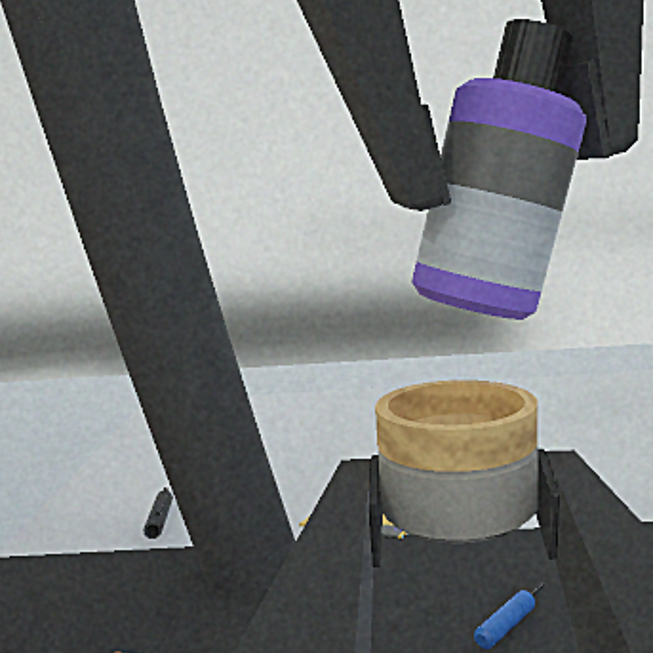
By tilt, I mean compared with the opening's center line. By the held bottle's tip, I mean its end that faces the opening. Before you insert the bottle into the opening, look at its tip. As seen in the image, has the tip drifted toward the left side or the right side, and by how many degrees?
The left side, 15 degrees

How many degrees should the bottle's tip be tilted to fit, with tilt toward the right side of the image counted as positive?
15°

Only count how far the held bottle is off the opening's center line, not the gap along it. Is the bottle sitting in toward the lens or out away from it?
out

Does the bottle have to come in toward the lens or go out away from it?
in

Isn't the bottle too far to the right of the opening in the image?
Yes

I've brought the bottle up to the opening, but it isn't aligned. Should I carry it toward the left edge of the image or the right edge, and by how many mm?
The left edge, 3.7 mm

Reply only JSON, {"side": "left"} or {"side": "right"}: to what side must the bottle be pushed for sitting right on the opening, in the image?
{"side": "left"}

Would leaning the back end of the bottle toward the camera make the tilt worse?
No
